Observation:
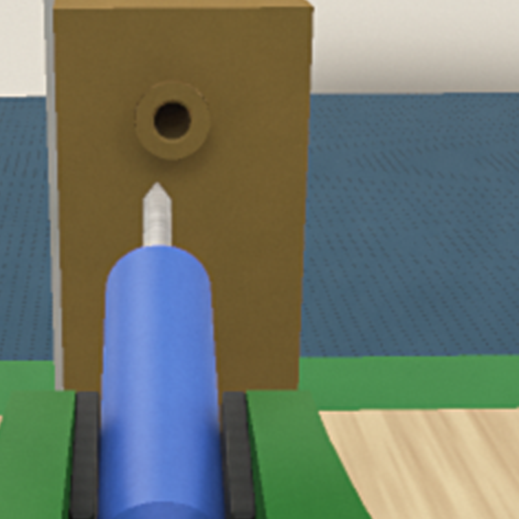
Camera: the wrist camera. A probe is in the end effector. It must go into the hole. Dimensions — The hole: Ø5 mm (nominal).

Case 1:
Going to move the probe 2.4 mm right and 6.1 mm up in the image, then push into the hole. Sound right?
No. Swing the probe's tail end 13 degrees up in the image, pivoting on its leading end. Then make that move, and slide it straight in.
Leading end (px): (156, 184)
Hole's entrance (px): (172, 121)
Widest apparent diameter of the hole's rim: 38 px
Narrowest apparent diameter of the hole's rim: 37 px
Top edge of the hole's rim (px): (172, 102)
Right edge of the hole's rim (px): (191, 121)
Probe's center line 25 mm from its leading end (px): (158, 283)
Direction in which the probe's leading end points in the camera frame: [0.00, -0.61, 0.79]
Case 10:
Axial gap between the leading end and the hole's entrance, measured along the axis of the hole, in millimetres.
Can't tell exactly when looking along the axis: roughly 2 to 23 mm. A side view would help.
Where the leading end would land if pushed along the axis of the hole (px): (154, 167)
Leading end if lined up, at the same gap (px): (176, 136)
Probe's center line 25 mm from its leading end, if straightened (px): (165, 235)
